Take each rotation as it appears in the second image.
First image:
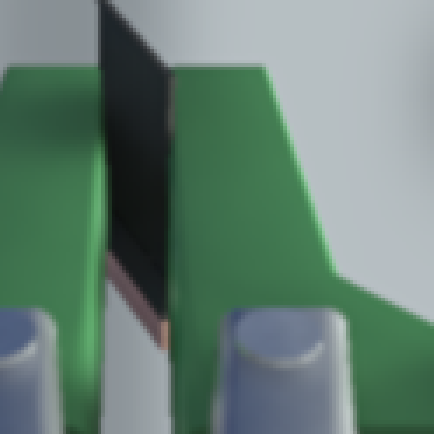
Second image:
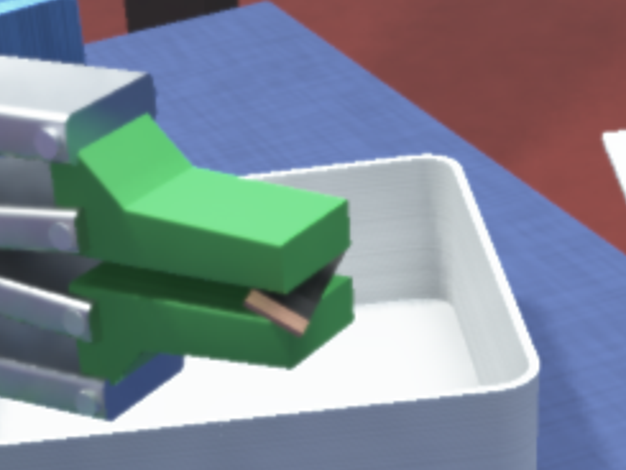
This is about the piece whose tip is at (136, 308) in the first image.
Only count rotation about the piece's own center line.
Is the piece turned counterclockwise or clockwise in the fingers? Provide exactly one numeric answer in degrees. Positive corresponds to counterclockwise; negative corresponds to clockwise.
-31.2
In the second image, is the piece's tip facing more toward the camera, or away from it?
Toward
